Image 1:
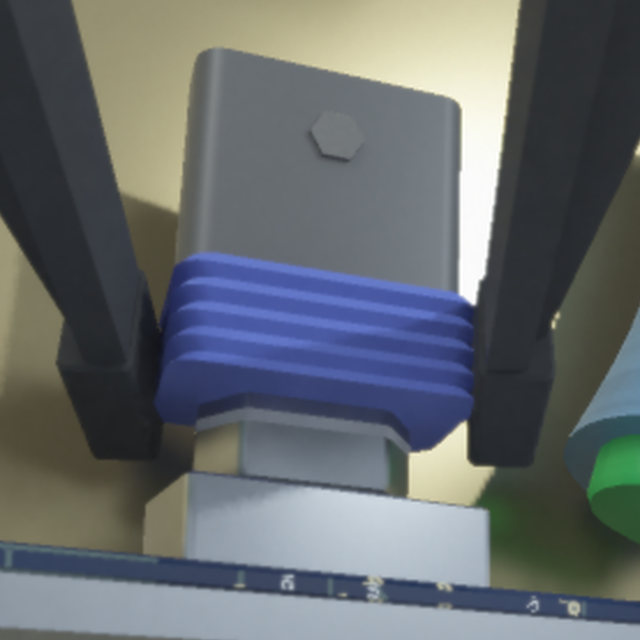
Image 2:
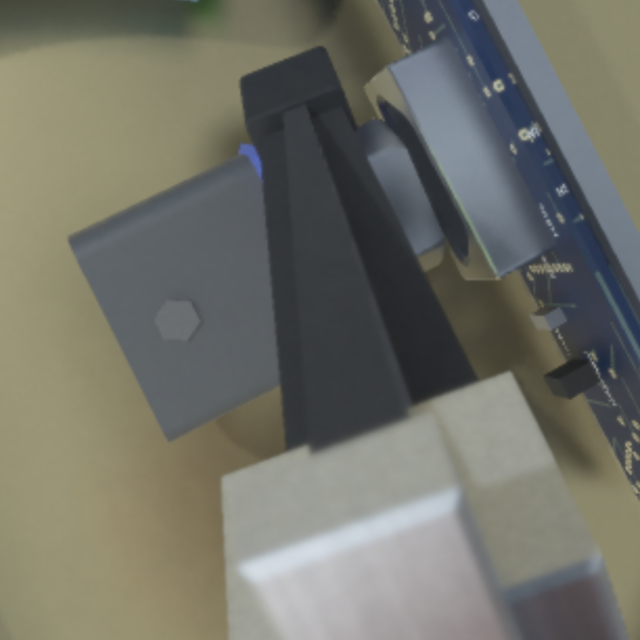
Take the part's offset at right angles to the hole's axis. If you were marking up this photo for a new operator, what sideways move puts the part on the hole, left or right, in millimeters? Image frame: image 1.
Right, 1.3 mm

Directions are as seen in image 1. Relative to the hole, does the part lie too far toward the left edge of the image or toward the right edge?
It lies too far toward the left edge.

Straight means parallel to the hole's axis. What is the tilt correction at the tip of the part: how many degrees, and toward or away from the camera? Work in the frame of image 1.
2° away from the camera

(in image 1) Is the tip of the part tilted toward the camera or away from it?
toward

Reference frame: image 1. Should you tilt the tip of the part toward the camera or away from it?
away
